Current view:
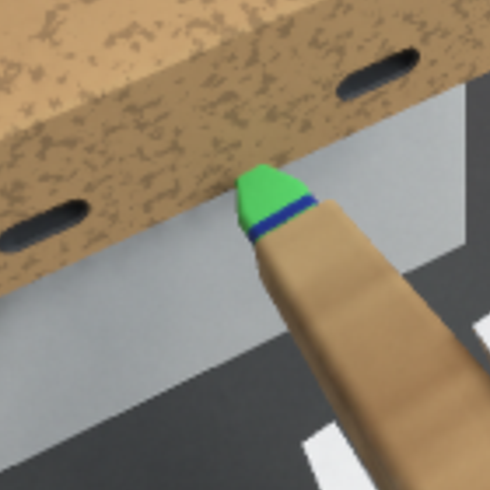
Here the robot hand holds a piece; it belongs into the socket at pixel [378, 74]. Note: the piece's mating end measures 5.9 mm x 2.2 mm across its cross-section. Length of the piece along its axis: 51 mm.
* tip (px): [250, 174]
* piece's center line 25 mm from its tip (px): [430, 428]
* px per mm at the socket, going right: 12.7
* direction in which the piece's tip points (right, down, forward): [-0.54, -0.60, 0.59]
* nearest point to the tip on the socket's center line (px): [386, 87]
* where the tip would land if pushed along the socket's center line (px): [242, 160]
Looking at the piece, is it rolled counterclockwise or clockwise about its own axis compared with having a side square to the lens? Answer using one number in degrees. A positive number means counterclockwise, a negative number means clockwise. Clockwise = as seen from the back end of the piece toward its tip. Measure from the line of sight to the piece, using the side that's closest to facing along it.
-13
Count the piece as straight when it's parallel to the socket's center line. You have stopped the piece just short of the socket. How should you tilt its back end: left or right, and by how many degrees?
Left, 6°
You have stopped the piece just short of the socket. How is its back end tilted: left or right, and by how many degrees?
Right, 6°
